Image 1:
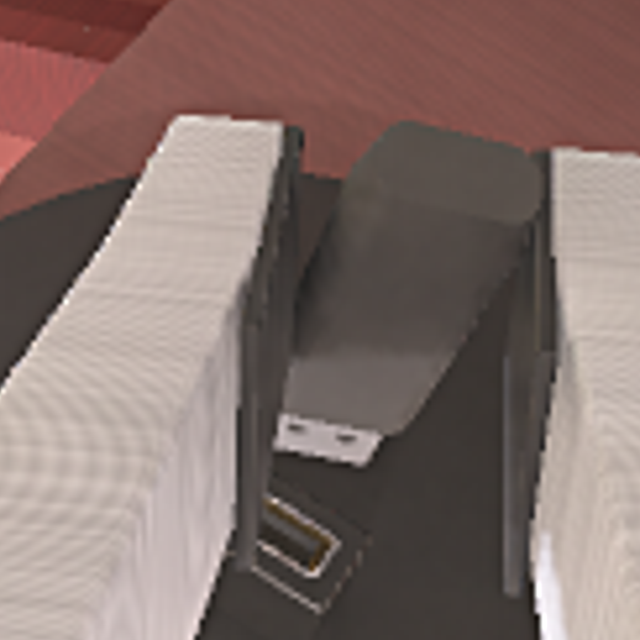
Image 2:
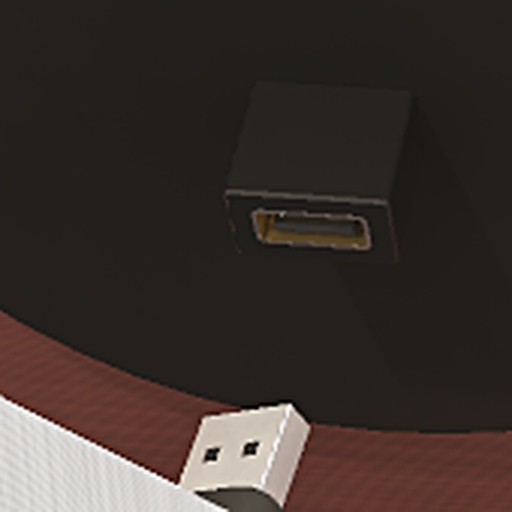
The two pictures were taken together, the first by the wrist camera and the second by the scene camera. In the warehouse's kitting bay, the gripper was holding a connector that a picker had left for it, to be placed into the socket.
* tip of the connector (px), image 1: [312, 435]
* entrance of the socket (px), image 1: [279, 529]
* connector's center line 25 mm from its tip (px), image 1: [370, 331]
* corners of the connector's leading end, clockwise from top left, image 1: [260, 405], [369, 427], [364, 465], [254, 443]
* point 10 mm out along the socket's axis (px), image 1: [292, 495]
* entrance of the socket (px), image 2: [311, 229]
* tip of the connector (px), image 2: [257, 421]
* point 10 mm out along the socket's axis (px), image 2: [293, 298]
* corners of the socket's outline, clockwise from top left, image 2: [255, 212], [362, 219], [367, 246], [261, 239]
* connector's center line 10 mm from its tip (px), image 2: [230, 496]
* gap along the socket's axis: 27.6 mm
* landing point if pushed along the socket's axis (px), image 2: [308, 223]
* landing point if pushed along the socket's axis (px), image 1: [276, 537]
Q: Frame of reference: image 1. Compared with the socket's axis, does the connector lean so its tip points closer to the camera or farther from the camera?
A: farther
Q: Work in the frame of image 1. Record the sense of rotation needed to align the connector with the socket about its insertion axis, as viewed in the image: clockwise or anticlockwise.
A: clockwise
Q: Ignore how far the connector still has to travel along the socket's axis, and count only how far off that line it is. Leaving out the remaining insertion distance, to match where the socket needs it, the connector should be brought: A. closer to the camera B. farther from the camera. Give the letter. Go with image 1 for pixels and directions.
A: B
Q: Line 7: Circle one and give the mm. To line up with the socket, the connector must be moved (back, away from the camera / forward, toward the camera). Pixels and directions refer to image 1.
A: Back, away from the camera, 1.1 mm
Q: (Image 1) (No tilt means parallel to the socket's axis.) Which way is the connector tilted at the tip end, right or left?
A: Left
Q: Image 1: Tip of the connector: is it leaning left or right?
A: Left.
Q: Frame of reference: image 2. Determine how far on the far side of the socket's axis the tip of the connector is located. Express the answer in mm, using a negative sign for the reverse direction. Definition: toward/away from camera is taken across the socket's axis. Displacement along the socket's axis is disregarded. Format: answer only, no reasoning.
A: -1.0
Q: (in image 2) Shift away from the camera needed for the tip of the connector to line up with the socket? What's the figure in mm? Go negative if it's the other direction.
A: +1.0
